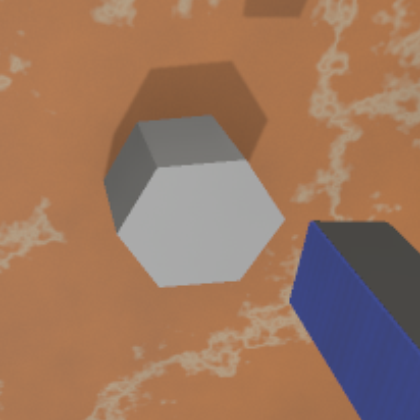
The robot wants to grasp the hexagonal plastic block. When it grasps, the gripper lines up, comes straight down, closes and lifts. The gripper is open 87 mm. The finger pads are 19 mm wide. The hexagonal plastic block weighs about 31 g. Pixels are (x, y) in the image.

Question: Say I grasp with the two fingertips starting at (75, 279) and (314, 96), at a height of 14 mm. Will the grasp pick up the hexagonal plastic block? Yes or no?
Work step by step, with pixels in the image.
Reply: Way in: clear.
The fingers overlap it by 13 mm from their tips.
Width at the pads: 40 mm
Once gripped, the pads press on it about 5° from head-on.
Weight: about 31 g
Center of mass: (186, 198), 1 mm horizontally from the middle of where it's gripped
The pads can hold that.
Answer: Yes
